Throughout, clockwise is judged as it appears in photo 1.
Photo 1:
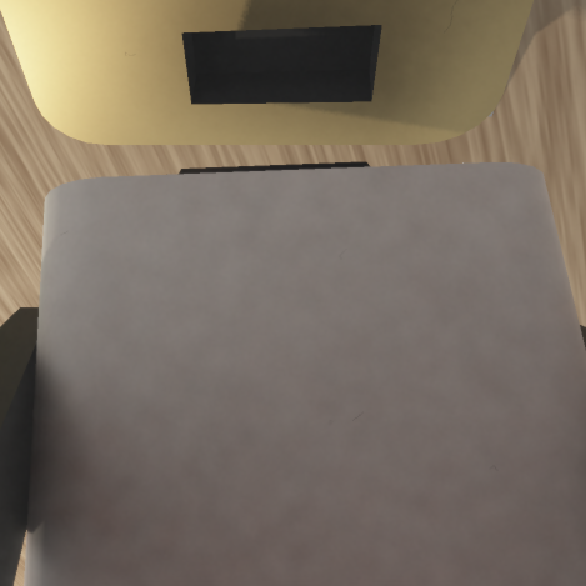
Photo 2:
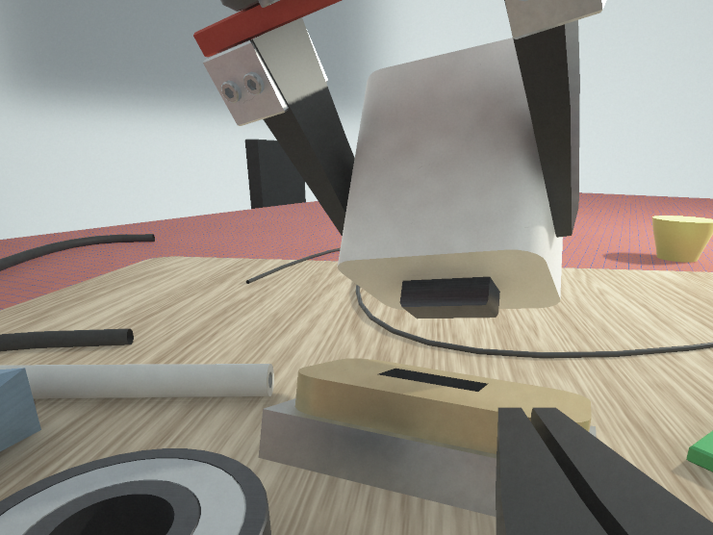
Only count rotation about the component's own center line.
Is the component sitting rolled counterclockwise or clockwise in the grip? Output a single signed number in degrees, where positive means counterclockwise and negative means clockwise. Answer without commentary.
5
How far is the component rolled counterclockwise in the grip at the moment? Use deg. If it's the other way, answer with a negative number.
5
